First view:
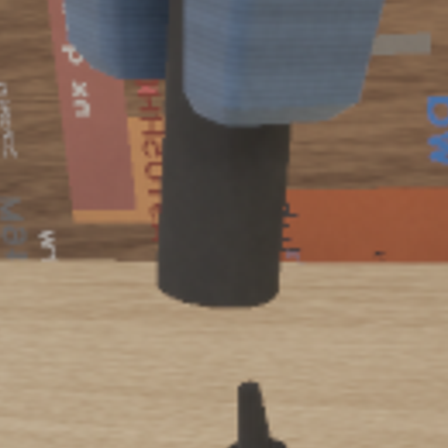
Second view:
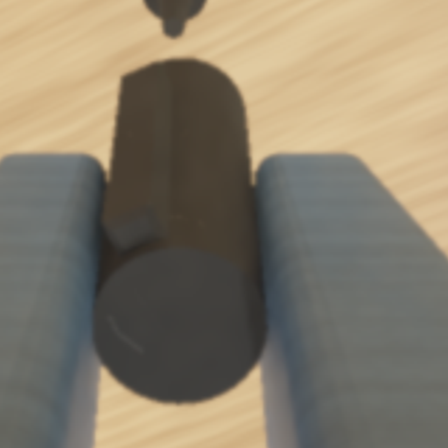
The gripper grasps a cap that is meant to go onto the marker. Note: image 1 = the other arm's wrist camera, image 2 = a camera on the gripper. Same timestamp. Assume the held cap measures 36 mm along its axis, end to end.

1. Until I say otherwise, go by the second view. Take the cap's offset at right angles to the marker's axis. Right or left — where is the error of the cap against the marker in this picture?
Right

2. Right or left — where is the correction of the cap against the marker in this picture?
Left

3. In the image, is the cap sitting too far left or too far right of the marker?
Right

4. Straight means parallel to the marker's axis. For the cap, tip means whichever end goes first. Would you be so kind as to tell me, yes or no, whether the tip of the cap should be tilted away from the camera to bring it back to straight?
No

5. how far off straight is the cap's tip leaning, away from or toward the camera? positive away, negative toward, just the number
+11°

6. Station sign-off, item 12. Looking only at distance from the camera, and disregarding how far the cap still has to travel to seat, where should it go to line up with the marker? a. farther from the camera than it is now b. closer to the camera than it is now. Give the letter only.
b

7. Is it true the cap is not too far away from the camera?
No

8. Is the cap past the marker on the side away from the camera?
Yes
